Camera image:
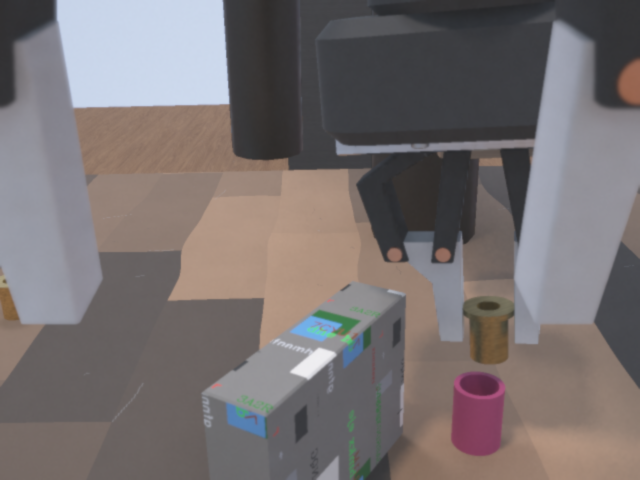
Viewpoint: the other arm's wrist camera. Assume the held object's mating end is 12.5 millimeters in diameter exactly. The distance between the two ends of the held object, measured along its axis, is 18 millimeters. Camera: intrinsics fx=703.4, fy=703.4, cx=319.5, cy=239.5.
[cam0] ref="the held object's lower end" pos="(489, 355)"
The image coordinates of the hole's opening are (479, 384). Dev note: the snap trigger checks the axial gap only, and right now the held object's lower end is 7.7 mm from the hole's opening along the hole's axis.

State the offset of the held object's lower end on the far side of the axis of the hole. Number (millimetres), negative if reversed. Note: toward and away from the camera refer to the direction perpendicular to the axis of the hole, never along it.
6.2
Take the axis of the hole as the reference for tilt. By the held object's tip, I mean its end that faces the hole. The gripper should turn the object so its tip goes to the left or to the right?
So the tip goes to the left.
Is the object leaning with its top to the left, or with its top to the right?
Top to the left
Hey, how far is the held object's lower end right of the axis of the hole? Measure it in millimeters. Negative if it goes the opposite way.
2.5
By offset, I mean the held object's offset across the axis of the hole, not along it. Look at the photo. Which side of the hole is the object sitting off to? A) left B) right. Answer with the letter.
B
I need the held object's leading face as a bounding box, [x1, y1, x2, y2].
[470, 347, 508, 364]
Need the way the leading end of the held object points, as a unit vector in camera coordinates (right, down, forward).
[0.09, 0.95, 0.31]
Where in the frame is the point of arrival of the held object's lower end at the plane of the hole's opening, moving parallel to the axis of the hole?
(487, 375)
